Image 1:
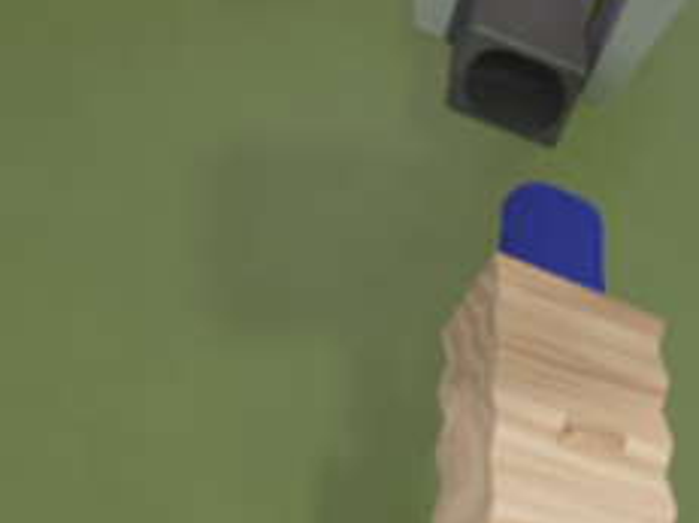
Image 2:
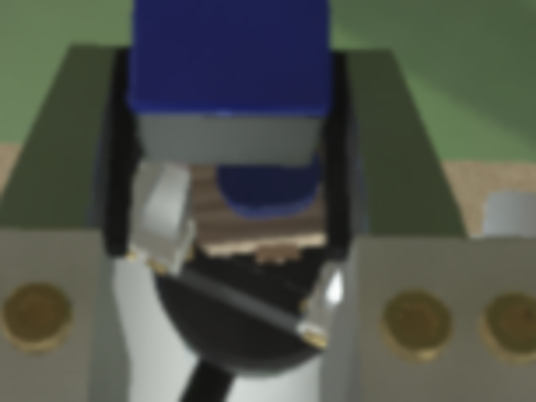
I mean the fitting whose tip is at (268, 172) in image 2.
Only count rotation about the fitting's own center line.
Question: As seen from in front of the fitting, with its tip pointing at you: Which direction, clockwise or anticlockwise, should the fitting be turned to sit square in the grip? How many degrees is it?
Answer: 30° clockwise

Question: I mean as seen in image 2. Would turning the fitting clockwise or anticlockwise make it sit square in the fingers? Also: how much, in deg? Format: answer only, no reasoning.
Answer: 30° clockwise

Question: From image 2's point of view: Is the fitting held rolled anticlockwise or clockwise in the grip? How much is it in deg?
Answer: 30° anticlockwise

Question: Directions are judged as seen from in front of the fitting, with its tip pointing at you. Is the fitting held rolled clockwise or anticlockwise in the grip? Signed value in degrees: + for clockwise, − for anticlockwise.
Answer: -30
